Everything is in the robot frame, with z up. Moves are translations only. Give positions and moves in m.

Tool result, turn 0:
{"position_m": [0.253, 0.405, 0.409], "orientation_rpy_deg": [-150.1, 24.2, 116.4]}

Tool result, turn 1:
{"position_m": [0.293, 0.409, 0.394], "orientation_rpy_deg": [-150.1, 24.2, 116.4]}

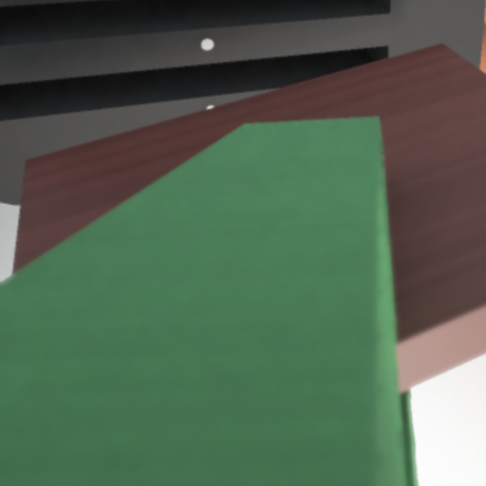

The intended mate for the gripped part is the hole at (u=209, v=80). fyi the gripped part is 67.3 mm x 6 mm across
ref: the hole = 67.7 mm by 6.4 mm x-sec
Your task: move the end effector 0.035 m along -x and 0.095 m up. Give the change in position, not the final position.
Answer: [-0.035, 0.000, 0.095]
